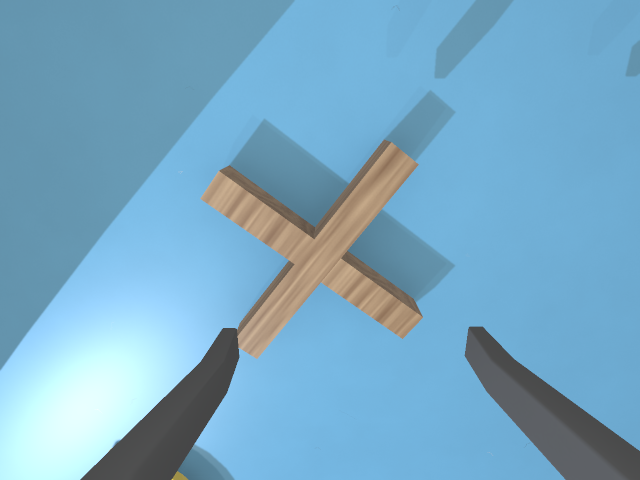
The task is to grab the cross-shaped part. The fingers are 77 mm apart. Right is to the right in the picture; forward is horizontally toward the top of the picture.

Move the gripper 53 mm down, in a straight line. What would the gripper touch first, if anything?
Nothing

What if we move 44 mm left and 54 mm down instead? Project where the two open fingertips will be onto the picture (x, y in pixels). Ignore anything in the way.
(169, 277) and (331, 276)
